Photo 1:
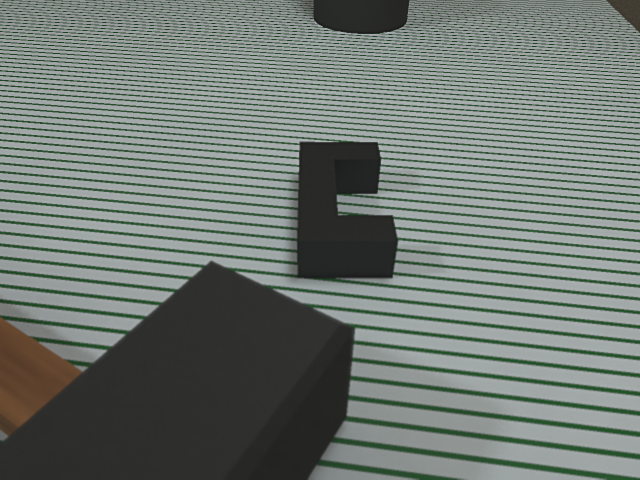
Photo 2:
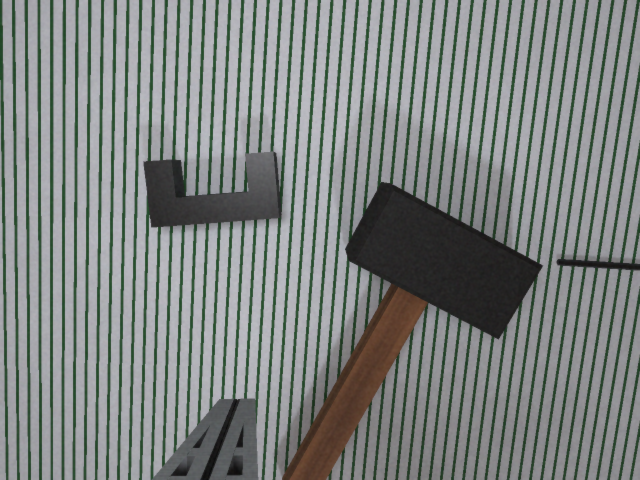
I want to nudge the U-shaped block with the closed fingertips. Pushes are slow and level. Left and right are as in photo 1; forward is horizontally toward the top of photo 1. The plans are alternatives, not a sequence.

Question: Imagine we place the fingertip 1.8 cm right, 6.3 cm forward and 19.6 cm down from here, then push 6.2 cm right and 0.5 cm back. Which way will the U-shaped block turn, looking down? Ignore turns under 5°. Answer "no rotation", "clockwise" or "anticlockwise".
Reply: clockwise

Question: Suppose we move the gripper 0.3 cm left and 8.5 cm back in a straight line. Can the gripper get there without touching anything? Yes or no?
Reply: Yes

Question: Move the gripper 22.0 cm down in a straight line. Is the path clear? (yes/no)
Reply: no
